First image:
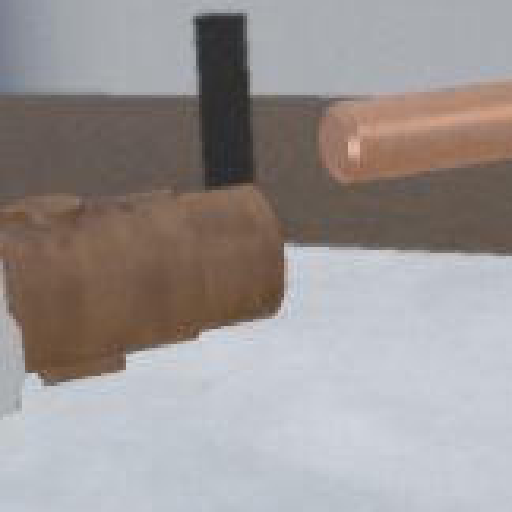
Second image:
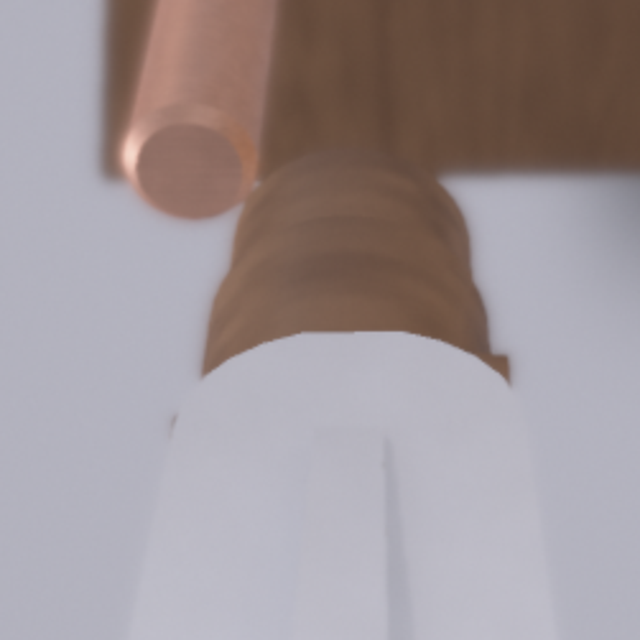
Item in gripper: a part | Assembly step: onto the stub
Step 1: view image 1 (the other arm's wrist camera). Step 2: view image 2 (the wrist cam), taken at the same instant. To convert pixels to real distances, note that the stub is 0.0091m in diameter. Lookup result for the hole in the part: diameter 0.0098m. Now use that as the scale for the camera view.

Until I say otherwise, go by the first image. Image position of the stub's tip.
(333, 144)

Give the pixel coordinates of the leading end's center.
(259, 251)

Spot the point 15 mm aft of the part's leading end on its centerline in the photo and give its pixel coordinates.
(132, 273)

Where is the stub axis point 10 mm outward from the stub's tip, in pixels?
(251, 156)

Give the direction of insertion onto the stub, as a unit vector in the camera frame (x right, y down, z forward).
[0.91, -0.18, 0.37]

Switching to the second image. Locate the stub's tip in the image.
(189, 170)

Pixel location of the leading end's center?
(352, 250)

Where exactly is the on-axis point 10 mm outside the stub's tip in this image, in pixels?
(175, 250)

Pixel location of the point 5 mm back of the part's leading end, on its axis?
(350, 293)

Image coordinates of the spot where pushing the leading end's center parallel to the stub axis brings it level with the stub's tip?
(355, 175)

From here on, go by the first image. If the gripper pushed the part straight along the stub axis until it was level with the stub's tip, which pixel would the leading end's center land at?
(334, 238)
